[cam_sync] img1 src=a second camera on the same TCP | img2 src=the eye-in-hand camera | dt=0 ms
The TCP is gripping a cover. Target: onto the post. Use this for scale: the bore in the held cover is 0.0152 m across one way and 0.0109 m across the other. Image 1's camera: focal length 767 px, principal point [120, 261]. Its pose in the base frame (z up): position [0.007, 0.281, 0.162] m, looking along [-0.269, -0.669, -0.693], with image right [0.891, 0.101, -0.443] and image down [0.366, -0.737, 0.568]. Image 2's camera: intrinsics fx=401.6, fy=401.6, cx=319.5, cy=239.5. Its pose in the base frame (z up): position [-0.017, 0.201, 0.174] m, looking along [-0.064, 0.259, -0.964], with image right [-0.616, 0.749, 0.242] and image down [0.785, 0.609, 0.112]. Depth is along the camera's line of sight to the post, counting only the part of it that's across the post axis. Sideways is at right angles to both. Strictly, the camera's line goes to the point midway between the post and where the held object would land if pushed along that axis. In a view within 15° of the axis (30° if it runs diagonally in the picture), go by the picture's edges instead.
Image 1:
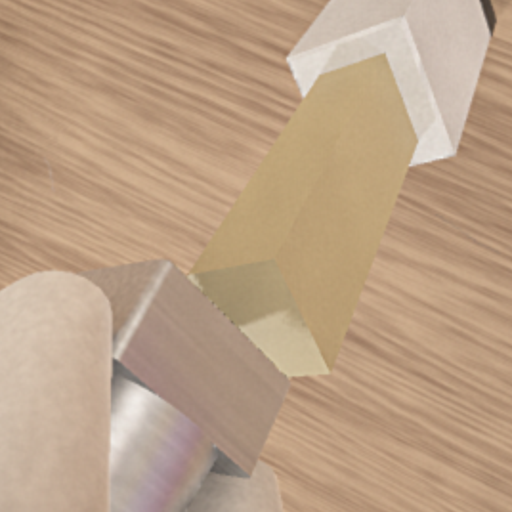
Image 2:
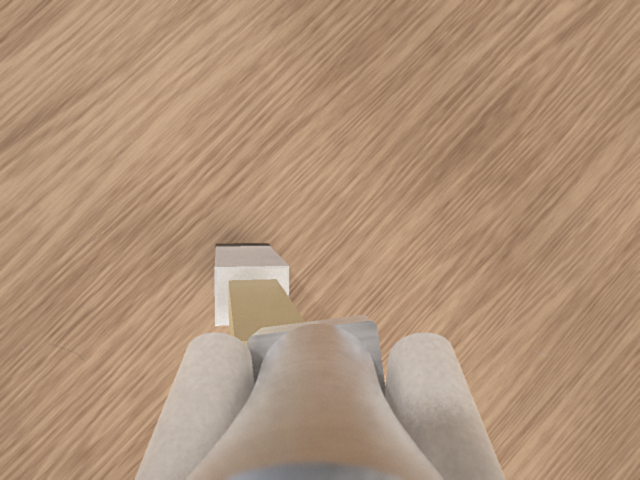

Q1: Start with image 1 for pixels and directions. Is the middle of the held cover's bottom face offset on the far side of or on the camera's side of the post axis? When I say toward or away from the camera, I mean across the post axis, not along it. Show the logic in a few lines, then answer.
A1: Image 1: leading end at [182, 325], post at [258, 324]
Image 2: leading end at [317, 364], post at [275, 366]
Let g be the gap along the axis, d the offset away from image 1's camera, and s the offset to the right in image 1
s ≈ -6.2 mm
In image 1 it looks 3.3 mm out along the axis: 0.7 g + 0.71 d + 0.04 s = 3.3
In image 2 it looks 2.2 mm out along the axis: 0.42 g - 0.82 d + 0.38 s = 2.2
Solving: g = 7.0 mm, d = -1.9 mm
=> camera's side

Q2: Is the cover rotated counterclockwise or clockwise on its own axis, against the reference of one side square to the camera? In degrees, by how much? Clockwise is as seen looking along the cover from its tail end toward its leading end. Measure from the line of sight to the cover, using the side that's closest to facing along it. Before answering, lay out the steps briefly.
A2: Across its leading end, its midline runs from [116, 263] to [241, 381]
Square to the camera, that would run from [95, 279] to [271, 373]
So it's rolled about 34° clockwise
=> clockwise, 34 degrees

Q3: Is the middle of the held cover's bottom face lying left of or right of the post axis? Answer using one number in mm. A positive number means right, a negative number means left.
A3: -6.2

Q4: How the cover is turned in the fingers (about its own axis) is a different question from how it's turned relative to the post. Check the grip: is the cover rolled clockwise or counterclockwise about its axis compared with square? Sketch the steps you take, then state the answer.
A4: Across its leading end, its midline runs from [116, 263] to [241, 381]
Square in the fingers, that would run from [125, 262] to [232, 381]
So it's rolled about 7° counterclockwise
=> counterclockwise

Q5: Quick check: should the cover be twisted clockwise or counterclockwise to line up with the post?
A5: clockwise

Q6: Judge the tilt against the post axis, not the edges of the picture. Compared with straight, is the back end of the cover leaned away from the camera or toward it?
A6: Away from the camera
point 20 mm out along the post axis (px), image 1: [180, 477]
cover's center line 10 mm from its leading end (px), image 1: [132, 418]
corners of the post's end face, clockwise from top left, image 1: [187, 275], [274, 258], [330, 373], [244, 380]
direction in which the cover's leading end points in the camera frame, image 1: [0.46, -0.77, 0.44]
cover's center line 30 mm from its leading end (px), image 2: [316, 436]
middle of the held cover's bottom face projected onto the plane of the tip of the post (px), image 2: [308, 348]
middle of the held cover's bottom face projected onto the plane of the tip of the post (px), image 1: [209, 281]

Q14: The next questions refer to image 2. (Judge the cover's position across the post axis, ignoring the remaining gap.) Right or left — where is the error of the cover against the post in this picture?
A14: Right

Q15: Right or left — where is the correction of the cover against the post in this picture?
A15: Left
